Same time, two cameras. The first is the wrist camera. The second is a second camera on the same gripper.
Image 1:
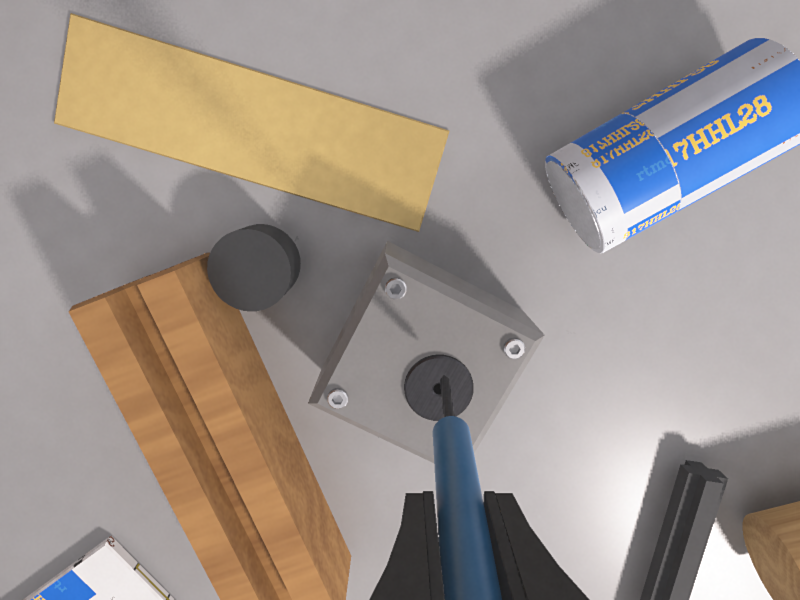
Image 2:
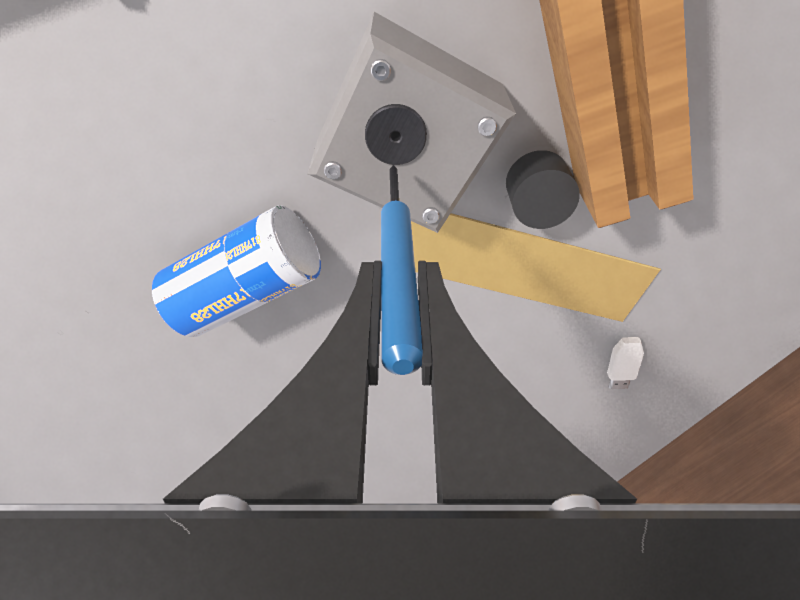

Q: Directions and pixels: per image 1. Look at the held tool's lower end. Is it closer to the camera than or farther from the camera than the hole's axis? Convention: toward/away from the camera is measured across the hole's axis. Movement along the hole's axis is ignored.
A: Closer
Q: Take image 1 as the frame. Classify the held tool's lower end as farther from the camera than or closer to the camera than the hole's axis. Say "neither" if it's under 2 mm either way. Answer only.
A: Closer
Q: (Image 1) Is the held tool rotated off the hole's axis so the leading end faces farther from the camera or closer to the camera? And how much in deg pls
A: 1.4° closer
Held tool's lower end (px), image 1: [444, 375]
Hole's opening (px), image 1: [439, 389]
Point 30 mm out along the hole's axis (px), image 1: [450, 455]
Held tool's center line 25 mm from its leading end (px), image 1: [450, 431]
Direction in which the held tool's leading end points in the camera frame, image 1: [0.03, -0.25, 0.97]
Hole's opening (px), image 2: [395, 136]
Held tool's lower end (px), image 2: [393, 165]
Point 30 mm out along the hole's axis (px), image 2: [394, 193]
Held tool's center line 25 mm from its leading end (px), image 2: [395, 212]
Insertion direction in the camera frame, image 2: [0.00, -0.63, 0.78]
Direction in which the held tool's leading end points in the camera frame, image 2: [-0.03, -0.60, 0.80]
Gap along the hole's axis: 5 mm
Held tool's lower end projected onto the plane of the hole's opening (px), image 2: [393, 156]
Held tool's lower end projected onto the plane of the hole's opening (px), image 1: [442, 367]
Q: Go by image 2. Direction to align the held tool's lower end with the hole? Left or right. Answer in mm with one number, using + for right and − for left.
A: +1
